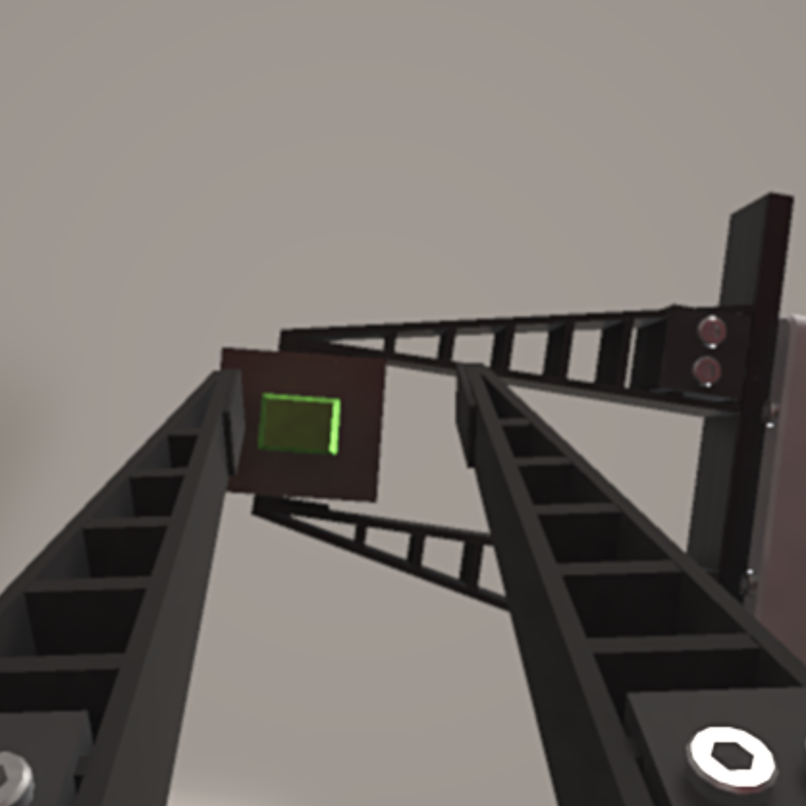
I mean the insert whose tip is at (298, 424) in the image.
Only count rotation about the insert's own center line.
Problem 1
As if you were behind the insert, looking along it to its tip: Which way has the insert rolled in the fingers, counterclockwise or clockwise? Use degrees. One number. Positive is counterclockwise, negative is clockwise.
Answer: -5
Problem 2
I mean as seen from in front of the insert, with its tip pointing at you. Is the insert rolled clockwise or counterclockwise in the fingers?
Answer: counterclockwise
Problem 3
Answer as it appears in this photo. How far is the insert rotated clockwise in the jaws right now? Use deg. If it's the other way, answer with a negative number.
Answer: -5
